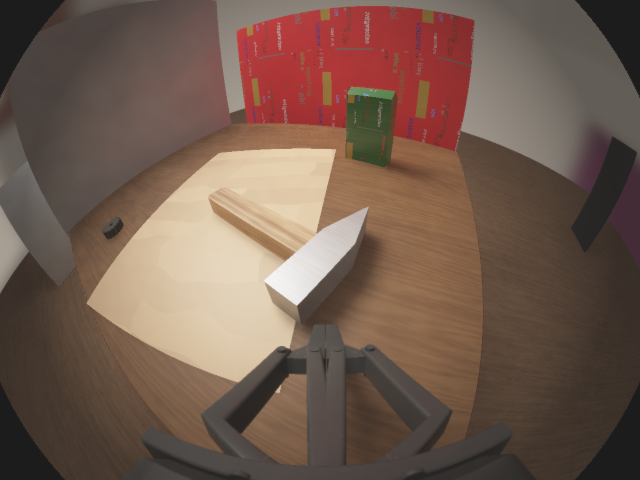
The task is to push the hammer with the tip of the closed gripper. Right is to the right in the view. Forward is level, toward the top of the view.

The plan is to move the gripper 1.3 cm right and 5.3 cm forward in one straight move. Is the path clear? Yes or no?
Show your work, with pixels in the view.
Path of the gripper's tip: [325, 331] to [341, 265]
Height above the table: 1.8 cm to 1.8 cm
After 3.4 cm, a finger hits the hammer at [326, 282].
Answer: No
